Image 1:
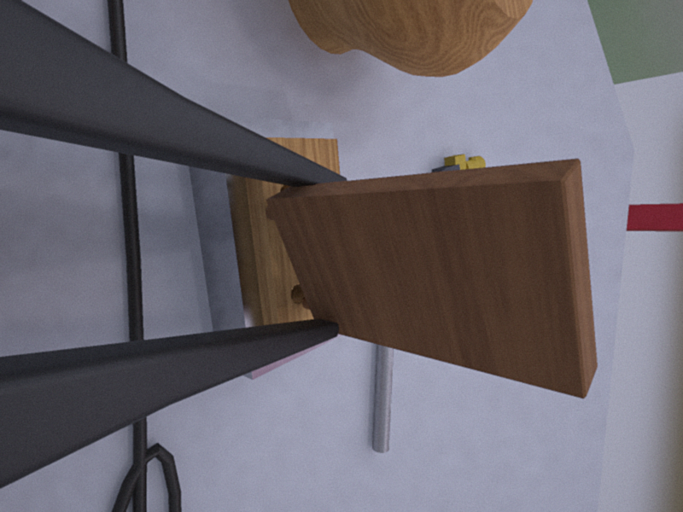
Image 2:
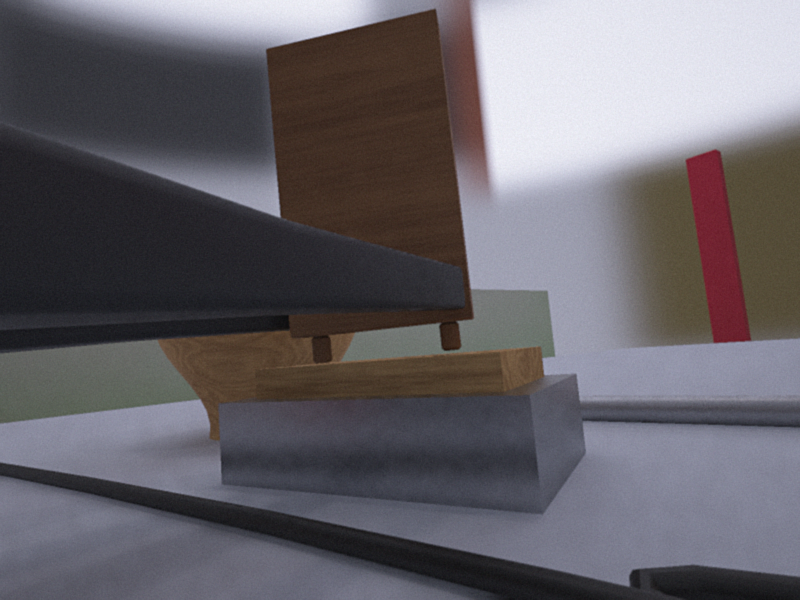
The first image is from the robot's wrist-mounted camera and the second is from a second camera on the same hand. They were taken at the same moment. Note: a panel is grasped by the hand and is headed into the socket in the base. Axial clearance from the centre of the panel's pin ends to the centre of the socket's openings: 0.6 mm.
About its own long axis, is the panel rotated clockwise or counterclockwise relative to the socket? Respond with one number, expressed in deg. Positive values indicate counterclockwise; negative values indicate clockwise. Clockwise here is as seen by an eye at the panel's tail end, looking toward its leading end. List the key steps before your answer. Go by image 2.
Across its leading end, its midline runs from (314, 363) to (461, 349)
Matched to the socket, that would run from (325, 362) to (455, 350)
So it's rolled about 18° counterclockwise
So: 18
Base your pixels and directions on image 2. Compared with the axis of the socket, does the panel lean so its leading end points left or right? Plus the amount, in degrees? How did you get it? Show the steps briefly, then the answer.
Leading end at (385, 356)
50 mm back along its center line: (363, 143)
If it were straight, that would be at (369, 144)
The difference has a component of 5.0 px left
At about 4.25 px/mm, that's 5.0 / 4.25 = 1.2 mm
Its tail end leans asin(1.2 / 50) = 1° that way, so its leading end points right
So: 1 degree right
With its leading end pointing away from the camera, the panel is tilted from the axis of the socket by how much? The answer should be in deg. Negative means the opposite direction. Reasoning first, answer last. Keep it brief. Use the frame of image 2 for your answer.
If it were straight, the panel would be seen about 90° from end-on
It's seen about 88° from end-on
Its tail end leans 90 - 88 = 2° closer to the camera, so its leading end points farther from the camera
So: 2
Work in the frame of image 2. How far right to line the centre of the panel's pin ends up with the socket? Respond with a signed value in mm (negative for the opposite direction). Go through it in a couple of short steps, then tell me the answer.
Leading end at (385, 356), socket at (378, 359)
Gap along the axis ≈ 0.6 mm
Pushed straight in, it lands at (386, 359)
Its miss has a component of 7.4 px right
Scale that way ≈ 4.36 px/mm
Offset = 7.4 / 4.36 = 1.7 mm
So: -1.7
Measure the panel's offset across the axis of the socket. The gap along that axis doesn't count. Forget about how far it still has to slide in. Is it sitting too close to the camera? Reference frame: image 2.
Yes
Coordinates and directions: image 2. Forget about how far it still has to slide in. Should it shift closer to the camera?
No
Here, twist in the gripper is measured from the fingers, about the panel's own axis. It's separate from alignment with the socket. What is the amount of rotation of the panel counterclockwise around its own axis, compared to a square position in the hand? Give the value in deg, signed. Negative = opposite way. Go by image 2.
31
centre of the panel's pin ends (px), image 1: (289, 259)
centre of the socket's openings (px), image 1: (293, 244)
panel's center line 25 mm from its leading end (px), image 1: (353, 265)
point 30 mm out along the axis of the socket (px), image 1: (374, 249)
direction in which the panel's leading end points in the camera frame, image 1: [-0.71, -0.05, 0.70]
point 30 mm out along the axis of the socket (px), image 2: (368, 234)
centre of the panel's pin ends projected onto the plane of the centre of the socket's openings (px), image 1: (287, 259)
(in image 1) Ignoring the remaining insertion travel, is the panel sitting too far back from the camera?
No.
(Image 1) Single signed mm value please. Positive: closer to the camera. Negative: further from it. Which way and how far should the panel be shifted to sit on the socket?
-1.8
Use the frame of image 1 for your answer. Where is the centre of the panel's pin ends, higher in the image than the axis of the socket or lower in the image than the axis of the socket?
lower
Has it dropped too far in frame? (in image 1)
Yes
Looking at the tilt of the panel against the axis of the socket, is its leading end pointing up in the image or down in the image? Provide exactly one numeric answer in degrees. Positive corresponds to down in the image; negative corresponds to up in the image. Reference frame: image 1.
0
